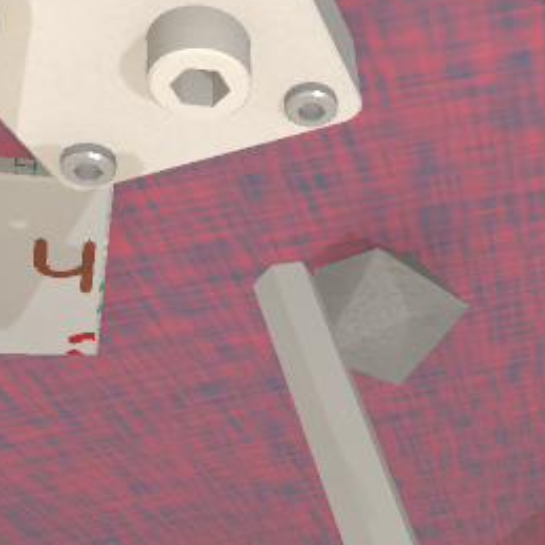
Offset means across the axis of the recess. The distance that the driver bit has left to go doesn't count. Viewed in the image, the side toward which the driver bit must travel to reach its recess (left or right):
Left
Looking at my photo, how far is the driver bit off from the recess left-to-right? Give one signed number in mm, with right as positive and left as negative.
+7.0 mm
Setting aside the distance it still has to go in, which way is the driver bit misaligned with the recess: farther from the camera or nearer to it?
Nearer
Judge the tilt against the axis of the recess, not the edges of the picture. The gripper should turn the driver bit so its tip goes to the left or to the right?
So the tip goes to the right.
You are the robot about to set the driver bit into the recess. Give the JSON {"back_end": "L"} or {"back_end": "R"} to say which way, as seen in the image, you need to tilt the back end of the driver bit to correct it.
{"back_end": "L"}
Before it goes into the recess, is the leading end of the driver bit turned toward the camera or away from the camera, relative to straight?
away
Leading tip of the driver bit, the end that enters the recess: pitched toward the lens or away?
Away
